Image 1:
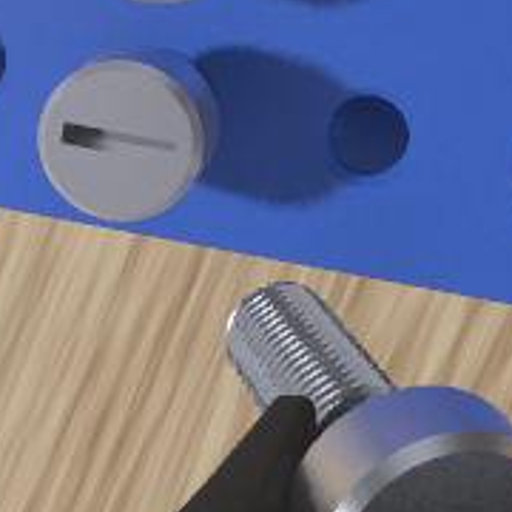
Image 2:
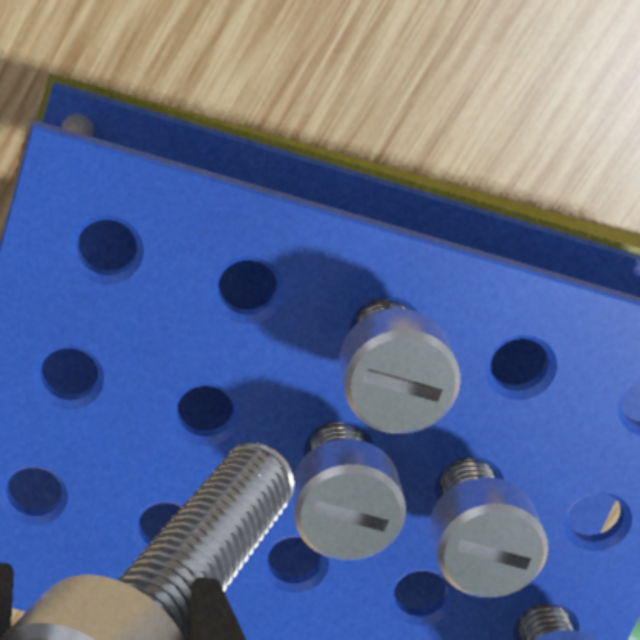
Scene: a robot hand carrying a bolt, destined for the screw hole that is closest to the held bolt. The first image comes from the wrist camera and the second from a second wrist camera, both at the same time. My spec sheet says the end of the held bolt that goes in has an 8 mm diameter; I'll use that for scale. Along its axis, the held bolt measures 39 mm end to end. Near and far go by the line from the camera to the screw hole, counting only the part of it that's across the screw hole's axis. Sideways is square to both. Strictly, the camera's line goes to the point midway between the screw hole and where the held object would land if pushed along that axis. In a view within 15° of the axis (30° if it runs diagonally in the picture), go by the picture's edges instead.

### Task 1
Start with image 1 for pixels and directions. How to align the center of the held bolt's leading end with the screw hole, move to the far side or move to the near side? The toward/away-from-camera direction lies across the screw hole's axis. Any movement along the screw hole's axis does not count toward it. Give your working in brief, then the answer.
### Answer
Image 1: tip at [276, 332], screw hole at [366, 138]
Image 2: tip at [259, 476], screw hole at [247, 290]
Let g be the gap along the axis, d the offset away from image 1's camera, and s the offset to the right in image 1
s ≈ 0.6 mm
In image 1 it looks 15.2 mm out along the axis: 0.28 g + 0.96 d - 0.01 s = 15.2
In image 2 it looks 19.0 mm out along the axis: 0.4 g - 0.74 d - 0.54 s = 19.0
Solving: g = 50.4 mm, d = 1.1 mm
Answer: near side
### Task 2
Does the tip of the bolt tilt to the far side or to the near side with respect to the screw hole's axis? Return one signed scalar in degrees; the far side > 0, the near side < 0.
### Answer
12
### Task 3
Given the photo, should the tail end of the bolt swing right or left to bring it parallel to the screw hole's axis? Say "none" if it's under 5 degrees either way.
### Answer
left
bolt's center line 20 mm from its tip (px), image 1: [353, 438]
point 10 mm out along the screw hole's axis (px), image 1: [352, 165]
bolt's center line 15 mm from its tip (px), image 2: [198, 552]
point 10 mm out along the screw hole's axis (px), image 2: [249, 320]
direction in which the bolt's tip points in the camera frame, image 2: [0.40, -0.27, 0.88]
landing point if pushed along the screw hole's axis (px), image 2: [248, 283]
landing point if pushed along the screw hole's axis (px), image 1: [367, 148]
